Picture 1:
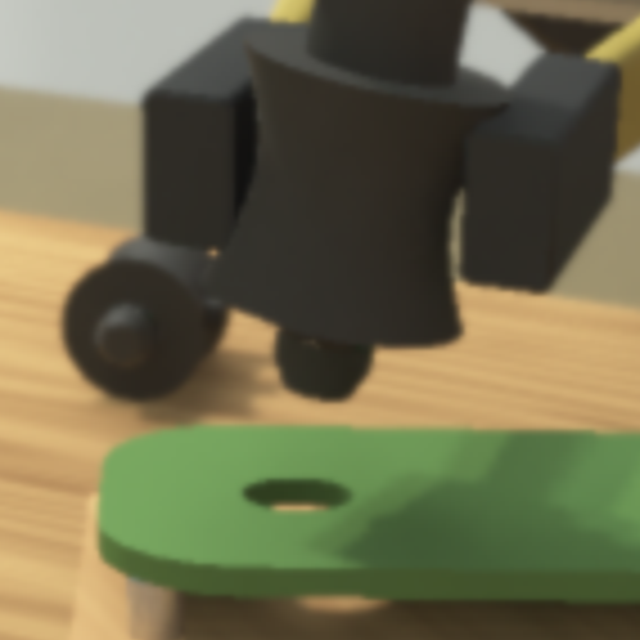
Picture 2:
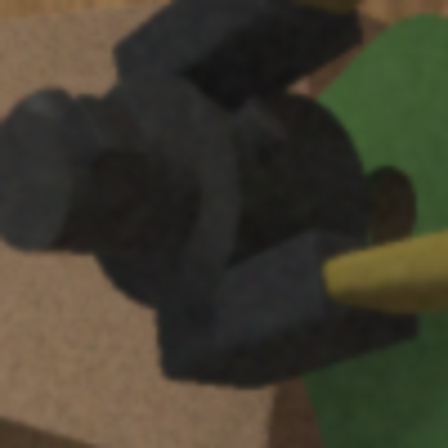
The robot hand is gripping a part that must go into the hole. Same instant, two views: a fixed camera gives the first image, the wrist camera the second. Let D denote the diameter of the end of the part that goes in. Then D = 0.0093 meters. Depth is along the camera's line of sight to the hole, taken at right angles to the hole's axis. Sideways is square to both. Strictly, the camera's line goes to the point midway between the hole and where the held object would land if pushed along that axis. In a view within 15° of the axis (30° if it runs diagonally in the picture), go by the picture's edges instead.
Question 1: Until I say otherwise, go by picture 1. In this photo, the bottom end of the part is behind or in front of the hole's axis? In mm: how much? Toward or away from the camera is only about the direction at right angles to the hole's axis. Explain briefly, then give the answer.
Picture 1: tip at (316, 390), hole at (298, 494)
Picture 2: tip at (328, 205), hole at (384, 209)
Let g be the gap along the axis, d the offset away from picture 1's camera, and s the offset to the right in picture 1
s ≈ 1.5 mm
In picture 1 it looks 9.6 mm out along the axis: 0.96 g + 0.29 d = 9.6
In picture 2 it looks 1.9 mm across the axis (down is positive): -0.73 d + 0.68 s = 1.9
Solving: g = 10.4 mm, d = -1.2 mm
So: In front, 1.2 mm

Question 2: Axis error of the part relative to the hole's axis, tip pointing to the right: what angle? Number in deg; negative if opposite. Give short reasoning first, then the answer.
Tip at (316, 390)
30 mm back along its center line: (379, 69)
If it were straight, that would be at (322, 60)
The difference has a component of 57.2 px to the right
At about 11.4 px/mm, that's 57.2 / 11.4 = 5.0 mm
Its back end leans asin(5.0 / 30) = 10° that way, so its tip points to the left
So: -10

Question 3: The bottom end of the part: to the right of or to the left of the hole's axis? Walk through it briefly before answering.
Tip at (316, 390), hole at (298, 494)
Gap along the axis ≈ 10.4 mm
Pushed straight in, it lands at (314, 498)
Its miss has a component of 16.1 px to the right
Scale that way ≈ 10.7 px/mm
Offset = 16.1 / 10.7 = 1.5 mm
So: Right
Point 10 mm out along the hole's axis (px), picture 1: (299, 391)
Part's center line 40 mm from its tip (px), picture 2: (87, 185)
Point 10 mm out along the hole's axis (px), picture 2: (333, 190)
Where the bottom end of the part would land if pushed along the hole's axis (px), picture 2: (382, 225)
